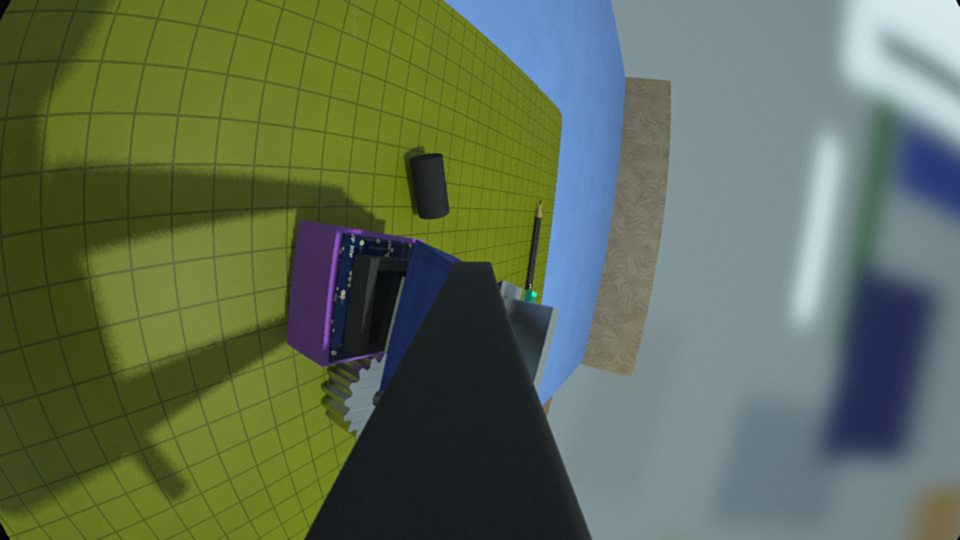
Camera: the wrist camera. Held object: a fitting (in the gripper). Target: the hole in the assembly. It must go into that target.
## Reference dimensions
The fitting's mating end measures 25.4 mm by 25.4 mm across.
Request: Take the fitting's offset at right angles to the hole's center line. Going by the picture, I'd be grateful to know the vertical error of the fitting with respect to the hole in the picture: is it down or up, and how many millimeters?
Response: Down, 1.9 mm
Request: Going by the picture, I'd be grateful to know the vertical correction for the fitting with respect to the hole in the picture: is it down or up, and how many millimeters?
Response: Up, 1.9 mm
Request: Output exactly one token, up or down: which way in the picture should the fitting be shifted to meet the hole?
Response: up
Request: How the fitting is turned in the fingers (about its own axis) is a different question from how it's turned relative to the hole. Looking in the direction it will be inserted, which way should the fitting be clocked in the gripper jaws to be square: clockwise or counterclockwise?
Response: Counterclockwise
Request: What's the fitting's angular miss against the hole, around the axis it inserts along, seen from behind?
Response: 9 degrees clockwise
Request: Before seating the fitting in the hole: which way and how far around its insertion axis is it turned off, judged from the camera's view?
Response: clockwise 9°
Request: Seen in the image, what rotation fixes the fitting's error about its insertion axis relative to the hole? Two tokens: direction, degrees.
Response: anticlockwise 9
